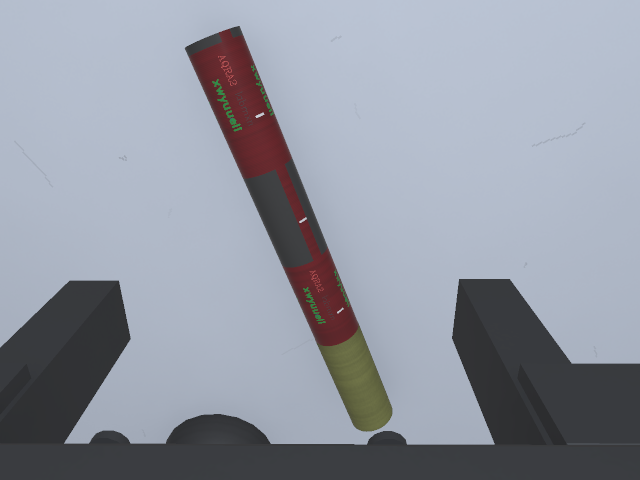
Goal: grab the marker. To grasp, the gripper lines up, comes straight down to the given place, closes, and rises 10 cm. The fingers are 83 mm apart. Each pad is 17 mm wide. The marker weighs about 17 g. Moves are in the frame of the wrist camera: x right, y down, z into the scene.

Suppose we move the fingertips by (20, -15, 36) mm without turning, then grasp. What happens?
It's held firmly, and lifts cleanly.

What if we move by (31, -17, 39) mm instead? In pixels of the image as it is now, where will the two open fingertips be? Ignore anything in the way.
(264, 241) and (513, 240)

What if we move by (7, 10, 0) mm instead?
(155, 348) and (482, 348)

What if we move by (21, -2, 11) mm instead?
(217, 293) and (519, 293)

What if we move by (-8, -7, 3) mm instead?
(100, 281) and (418, 280)

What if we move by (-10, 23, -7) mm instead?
(73, 407) and (422, 408)
